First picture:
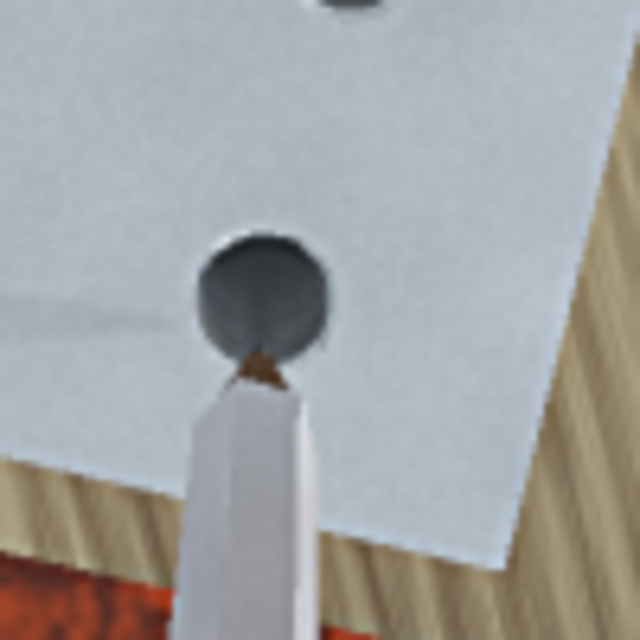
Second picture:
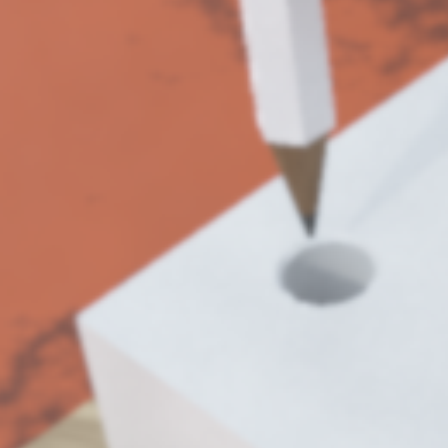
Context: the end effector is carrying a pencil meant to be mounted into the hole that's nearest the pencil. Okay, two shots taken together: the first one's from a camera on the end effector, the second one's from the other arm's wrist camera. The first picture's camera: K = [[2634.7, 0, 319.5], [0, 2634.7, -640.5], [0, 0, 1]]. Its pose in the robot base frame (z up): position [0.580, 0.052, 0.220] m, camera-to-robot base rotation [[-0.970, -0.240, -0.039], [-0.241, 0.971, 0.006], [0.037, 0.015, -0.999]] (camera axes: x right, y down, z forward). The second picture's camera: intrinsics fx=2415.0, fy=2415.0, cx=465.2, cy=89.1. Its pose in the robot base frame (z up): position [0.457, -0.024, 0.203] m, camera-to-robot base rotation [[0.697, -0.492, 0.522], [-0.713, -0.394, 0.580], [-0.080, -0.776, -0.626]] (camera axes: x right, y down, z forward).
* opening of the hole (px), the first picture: (262, 304)
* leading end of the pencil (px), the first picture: (260, 348)
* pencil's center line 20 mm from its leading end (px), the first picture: (252, 481)
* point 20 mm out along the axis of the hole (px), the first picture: (267, 428)
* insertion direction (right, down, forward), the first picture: [-0.04, -0.02, 1.00]
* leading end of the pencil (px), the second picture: (311, 235)
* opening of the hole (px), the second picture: (328, 268)
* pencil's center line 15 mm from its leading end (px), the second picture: (295, 113)
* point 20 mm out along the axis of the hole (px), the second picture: (303, 111)
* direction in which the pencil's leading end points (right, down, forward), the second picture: [0.06, 0.80, 0.60]
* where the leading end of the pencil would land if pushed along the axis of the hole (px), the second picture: (315, 262)
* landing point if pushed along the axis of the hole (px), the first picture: (259, 328)
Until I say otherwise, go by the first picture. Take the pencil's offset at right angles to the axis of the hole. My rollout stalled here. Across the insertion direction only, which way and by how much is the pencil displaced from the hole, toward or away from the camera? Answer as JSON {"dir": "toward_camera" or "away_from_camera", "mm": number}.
{"dir": "away_from_camera", "mm": 2}
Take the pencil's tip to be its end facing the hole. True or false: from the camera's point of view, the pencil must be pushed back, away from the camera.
False
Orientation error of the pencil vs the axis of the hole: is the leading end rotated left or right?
right
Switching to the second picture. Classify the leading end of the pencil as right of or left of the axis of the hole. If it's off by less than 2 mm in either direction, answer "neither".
neither
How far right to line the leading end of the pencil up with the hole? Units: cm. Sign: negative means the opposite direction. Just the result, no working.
0.1
